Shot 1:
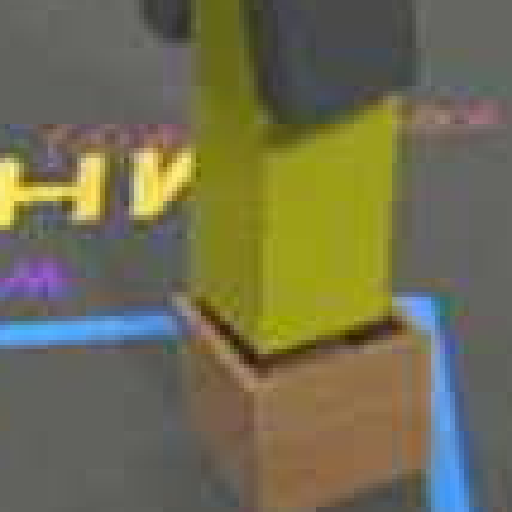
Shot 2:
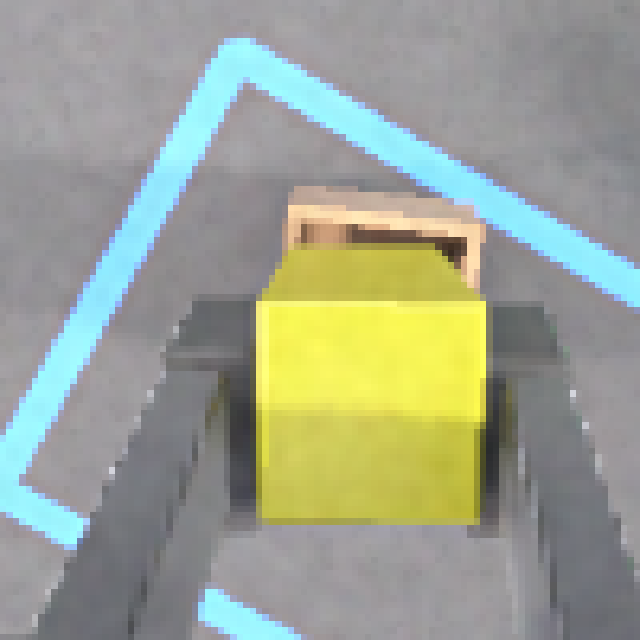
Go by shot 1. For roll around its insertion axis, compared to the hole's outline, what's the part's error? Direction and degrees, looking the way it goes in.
Counterclockwise 5°
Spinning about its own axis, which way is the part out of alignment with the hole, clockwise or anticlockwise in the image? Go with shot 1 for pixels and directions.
It's out anticlockwise.
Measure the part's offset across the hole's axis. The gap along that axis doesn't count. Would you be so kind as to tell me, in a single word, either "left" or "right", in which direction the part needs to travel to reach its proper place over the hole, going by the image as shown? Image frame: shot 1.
right
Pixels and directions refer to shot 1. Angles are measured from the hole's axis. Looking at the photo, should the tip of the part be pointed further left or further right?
It should be pointed further right.
